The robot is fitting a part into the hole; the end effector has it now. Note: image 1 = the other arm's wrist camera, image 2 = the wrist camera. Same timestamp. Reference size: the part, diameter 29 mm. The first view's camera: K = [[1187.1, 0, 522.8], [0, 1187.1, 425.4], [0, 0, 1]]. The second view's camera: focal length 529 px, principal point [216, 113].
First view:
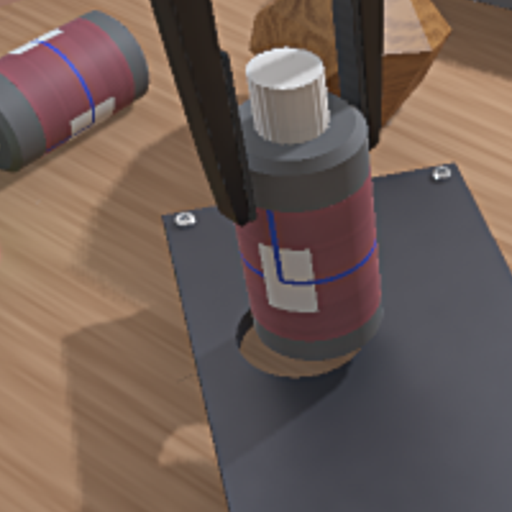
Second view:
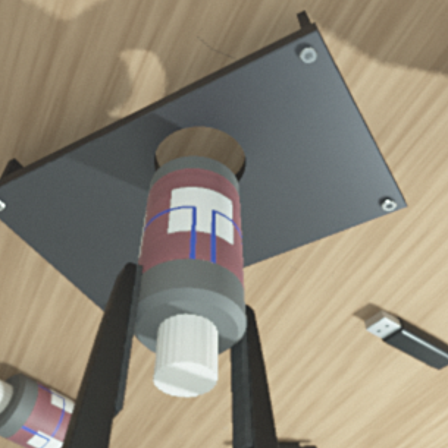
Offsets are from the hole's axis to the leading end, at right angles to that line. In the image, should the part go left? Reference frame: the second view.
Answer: No
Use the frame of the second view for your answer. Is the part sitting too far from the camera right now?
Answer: Yes
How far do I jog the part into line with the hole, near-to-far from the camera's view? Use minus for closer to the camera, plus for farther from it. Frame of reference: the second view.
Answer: -5 mm
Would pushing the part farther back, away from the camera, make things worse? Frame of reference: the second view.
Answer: Yes
